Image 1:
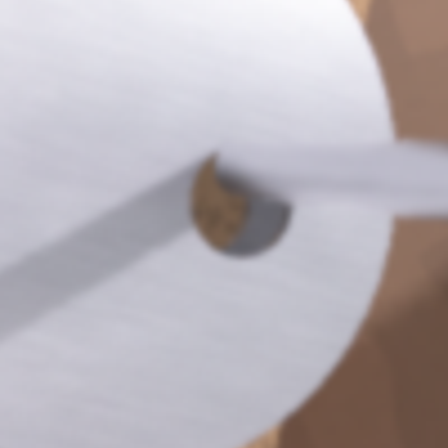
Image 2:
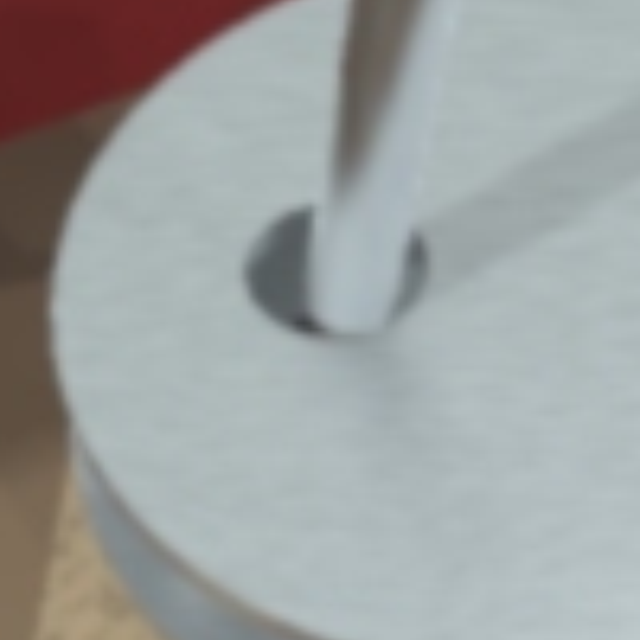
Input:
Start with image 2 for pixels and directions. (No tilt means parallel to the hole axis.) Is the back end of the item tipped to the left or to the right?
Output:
right
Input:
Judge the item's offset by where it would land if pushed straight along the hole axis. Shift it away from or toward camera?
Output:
Away
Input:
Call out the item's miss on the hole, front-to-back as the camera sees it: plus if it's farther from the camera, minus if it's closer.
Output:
-5 mm
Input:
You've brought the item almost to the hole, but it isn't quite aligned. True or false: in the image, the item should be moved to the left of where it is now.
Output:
True
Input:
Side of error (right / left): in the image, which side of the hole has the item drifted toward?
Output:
Right
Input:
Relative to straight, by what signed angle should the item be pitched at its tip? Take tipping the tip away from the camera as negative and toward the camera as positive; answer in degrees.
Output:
-3°
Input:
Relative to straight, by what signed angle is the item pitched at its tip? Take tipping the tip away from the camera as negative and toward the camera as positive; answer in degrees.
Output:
+3°
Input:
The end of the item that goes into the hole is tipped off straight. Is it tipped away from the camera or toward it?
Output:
toward
